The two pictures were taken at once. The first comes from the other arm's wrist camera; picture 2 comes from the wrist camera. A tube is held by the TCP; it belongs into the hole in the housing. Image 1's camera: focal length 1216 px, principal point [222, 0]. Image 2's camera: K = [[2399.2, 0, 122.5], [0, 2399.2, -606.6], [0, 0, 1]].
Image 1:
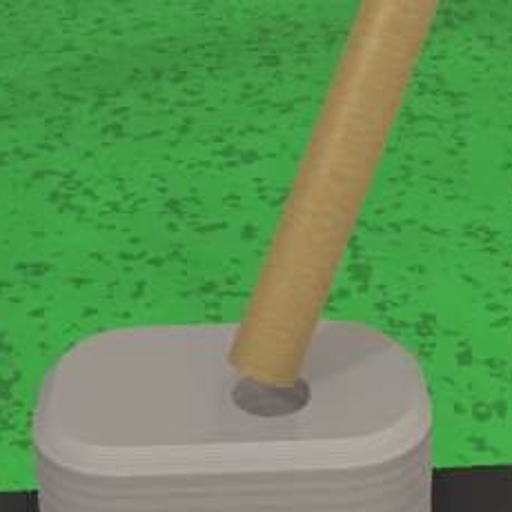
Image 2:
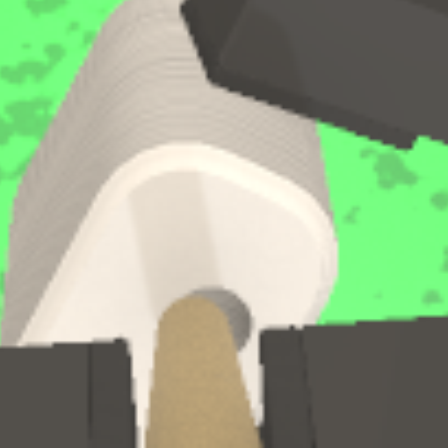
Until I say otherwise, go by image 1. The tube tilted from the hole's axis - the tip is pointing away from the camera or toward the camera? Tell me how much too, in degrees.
toward, 14.0°
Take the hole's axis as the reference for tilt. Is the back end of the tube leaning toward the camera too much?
No
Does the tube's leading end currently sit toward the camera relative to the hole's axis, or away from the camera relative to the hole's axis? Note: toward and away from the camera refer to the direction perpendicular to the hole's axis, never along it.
away
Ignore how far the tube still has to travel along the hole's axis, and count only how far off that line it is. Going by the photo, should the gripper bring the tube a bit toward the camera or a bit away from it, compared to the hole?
A bit toward the camera, 1.3 mm.
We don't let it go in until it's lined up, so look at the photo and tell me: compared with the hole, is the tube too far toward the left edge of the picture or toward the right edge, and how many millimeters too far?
Toward the left edge, 0.8 mm
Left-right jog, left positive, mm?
-0.8 mm
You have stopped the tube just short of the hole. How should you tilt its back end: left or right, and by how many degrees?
Left, 22.5°
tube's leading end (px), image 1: [260, 370]
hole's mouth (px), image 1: [271, 393]
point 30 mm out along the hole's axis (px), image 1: [260, 70]
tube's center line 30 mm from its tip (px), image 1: [380, 53]
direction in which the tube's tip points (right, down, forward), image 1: [-0.35, 0.94, 0.03]
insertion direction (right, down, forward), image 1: [0.04, 0.96, 0.27]
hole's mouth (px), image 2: [211, 324]
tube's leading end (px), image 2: [193, 335]
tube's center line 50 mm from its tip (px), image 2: [198, 398]
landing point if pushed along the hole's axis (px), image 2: [193, 326]
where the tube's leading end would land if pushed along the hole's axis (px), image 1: [261, 385]
